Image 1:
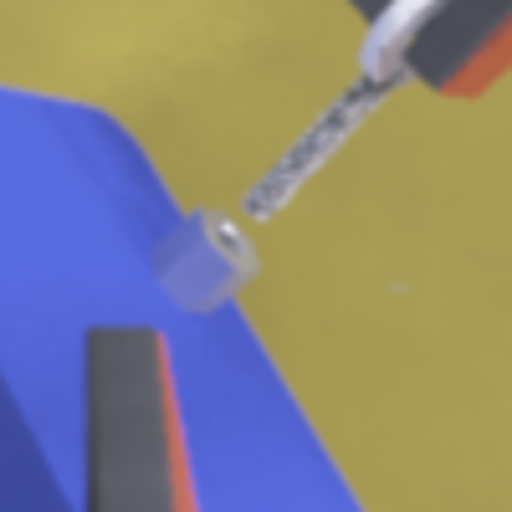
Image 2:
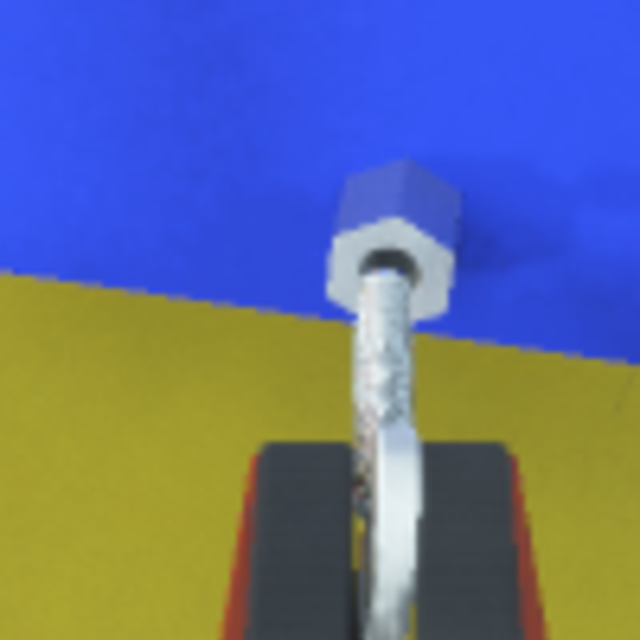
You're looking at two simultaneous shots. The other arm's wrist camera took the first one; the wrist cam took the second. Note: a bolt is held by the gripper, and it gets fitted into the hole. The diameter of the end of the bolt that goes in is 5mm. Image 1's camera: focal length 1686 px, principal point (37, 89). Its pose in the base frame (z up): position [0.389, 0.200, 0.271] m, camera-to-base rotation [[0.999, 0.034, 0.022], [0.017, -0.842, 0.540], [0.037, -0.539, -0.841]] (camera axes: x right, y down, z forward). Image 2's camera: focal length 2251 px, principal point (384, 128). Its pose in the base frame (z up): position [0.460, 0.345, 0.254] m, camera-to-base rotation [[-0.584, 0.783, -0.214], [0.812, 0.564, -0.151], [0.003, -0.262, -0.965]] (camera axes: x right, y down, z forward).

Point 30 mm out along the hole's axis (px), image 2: (354, 469)
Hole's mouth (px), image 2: (389, 274)
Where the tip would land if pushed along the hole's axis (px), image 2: (391, 247)
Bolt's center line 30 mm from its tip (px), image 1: (390, 67)

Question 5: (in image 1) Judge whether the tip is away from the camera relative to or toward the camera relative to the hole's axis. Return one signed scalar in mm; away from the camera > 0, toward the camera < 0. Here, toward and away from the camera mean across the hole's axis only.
-2.9

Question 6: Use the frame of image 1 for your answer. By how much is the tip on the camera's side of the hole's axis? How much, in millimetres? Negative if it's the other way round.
2.9
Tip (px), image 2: (384, 290)
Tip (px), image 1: (253, 210)
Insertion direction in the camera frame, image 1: [-0.66, 0.63, 0.40]
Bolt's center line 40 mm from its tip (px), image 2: (384, 581)
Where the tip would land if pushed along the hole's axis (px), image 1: (219, 239)

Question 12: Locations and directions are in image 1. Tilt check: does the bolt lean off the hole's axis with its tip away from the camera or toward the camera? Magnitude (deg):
Toward, 2°
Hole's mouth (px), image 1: (229, 239)
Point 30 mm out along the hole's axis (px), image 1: (374, 117)

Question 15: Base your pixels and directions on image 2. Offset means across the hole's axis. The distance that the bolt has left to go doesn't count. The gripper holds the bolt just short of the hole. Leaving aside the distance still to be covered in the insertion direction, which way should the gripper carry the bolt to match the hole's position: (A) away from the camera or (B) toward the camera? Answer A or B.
A
